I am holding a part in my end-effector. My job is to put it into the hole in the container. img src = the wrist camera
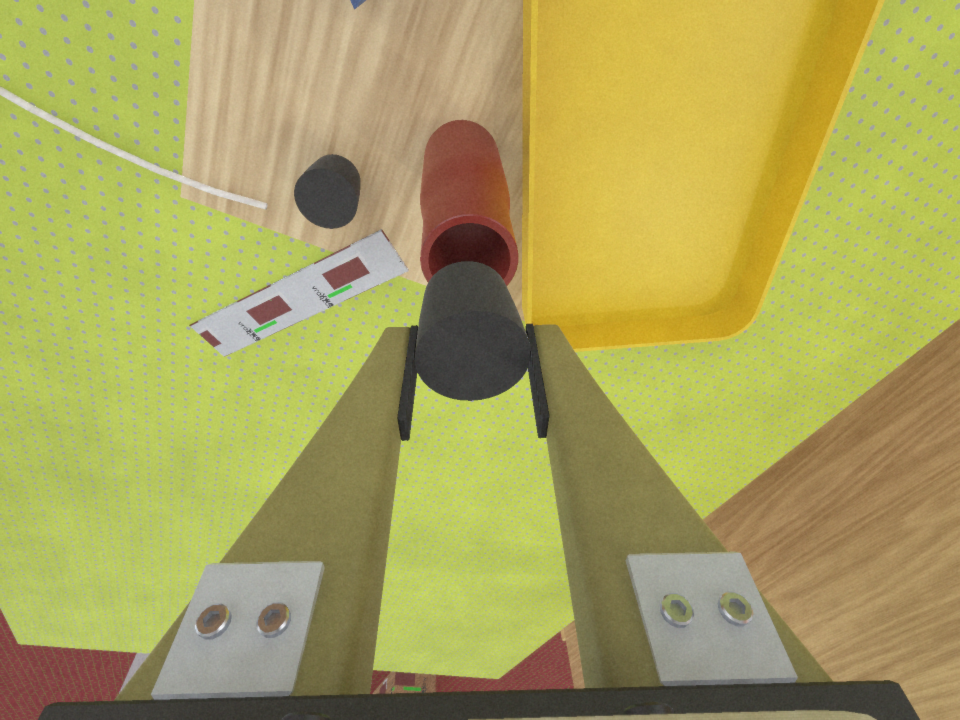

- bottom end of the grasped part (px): [466, 298]
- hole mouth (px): [469, 261]
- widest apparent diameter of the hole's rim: 82 px
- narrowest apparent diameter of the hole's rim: 73 px
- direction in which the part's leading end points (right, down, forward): [-0.09, -0.65, 0.76]
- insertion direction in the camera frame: [-0.05, -0.65, 0.76]
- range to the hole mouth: 16.5 cm
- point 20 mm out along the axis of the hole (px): [472, 293]
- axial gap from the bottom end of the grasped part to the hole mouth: 27.6 mm
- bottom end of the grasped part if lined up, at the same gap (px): [473, 307]
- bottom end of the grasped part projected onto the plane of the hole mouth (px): [463, 253]

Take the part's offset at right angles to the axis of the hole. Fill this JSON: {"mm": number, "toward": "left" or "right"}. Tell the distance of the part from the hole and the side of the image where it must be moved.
{"mm": 1.9, "toward": "right"}

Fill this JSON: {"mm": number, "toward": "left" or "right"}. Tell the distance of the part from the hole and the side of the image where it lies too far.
{"mm": 1.9, "toward": "left"}

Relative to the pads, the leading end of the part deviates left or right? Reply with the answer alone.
left

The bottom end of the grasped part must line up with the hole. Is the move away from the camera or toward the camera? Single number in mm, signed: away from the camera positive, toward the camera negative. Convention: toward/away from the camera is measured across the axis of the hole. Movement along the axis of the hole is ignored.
3.3

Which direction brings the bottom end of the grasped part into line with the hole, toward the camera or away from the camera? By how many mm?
away, 3.3 mm

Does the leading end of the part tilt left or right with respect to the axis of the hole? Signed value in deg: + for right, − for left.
-2

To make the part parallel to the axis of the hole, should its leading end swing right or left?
right
